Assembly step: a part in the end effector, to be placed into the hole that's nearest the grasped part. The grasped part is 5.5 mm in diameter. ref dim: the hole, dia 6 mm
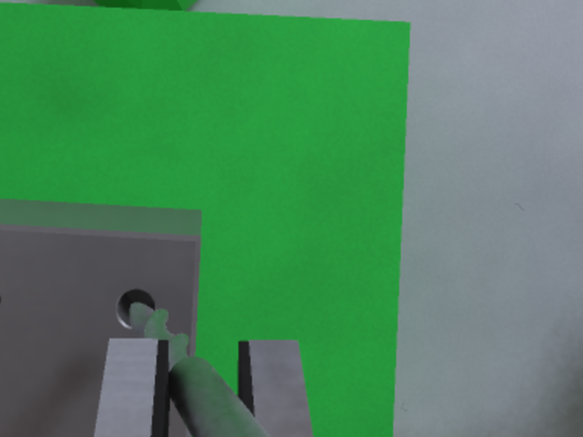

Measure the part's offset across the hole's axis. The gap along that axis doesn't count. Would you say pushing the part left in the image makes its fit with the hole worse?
No
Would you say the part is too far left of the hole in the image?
No
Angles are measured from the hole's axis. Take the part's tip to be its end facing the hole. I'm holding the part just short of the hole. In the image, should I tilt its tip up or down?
Up
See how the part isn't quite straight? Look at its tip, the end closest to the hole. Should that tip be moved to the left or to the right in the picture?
Right
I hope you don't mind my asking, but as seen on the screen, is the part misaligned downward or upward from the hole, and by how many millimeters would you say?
Upward, 2 mm
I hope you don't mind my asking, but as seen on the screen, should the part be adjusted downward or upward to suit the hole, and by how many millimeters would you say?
Downward, 2 mm
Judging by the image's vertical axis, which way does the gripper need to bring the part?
Down
